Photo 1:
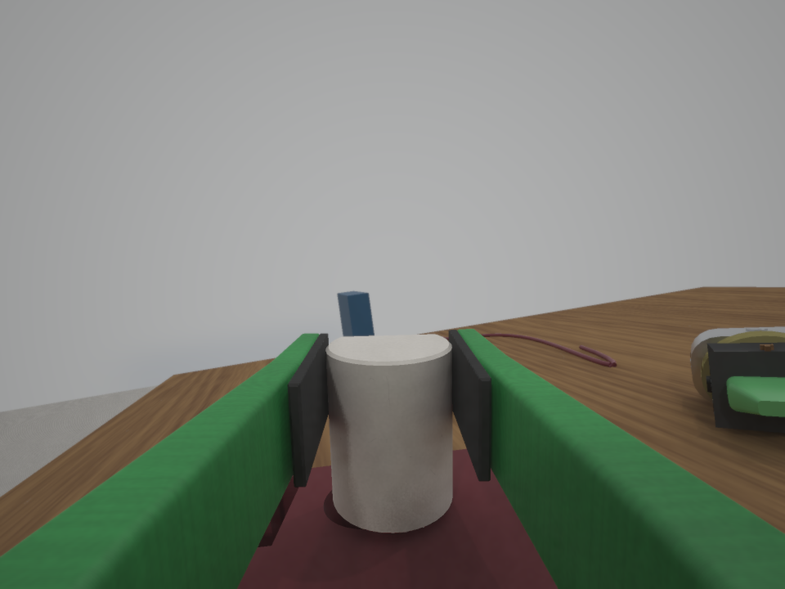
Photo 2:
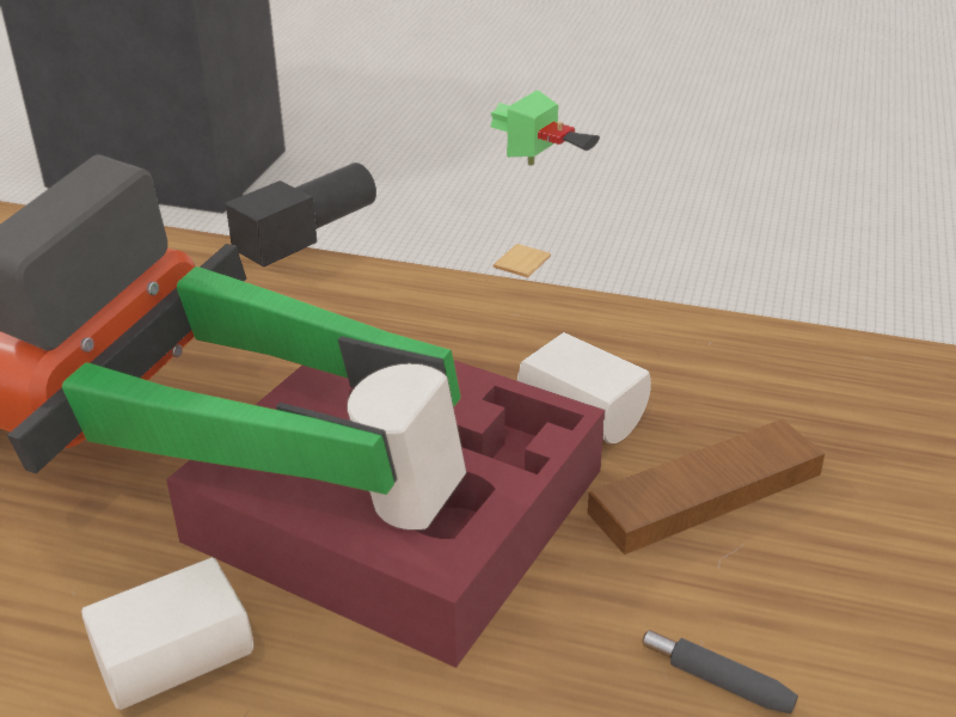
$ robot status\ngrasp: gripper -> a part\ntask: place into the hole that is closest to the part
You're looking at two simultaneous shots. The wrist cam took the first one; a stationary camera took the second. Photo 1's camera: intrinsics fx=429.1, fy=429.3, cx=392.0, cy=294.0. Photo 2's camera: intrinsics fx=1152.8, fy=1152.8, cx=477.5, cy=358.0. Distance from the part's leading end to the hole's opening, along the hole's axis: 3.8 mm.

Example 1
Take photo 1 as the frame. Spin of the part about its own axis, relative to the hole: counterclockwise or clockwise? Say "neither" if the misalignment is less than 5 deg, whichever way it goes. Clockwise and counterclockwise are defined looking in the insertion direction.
neither
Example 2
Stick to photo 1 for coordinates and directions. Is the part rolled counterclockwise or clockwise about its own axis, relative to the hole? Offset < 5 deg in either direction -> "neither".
neither
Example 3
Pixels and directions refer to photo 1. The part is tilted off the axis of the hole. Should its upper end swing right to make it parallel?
No
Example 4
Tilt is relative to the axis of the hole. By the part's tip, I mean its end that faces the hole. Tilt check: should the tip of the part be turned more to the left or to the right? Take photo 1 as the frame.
right
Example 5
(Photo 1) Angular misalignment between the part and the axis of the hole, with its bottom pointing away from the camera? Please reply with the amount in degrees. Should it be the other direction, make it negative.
6
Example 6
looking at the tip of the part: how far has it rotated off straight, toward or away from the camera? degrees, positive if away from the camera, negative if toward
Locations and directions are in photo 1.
+6°
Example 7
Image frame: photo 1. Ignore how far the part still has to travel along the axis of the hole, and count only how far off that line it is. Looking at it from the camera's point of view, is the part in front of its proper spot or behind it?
front
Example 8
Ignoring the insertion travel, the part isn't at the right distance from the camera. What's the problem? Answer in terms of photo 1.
It's too close to the camera.
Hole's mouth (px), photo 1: x=380, y=494
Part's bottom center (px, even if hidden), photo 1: x=392, y=493
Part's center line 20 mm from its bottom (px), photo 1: x=391, y=425
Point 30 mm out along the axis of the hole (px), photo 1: x=366, y=394
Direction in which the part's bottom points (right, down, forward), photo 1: [0.02, 0.99, 0.15]
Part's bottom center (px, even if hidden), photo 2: x=422, y=494
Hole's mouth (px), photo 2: x=449, y=503
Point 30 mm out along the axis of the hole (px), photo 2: x=448, y=432
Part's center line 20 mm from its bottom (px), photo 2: x=412, y=449
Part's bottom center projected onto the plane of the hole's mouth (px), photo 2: x=423, y=502
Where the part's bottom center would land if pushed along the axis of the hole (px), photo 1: x=394, y=507
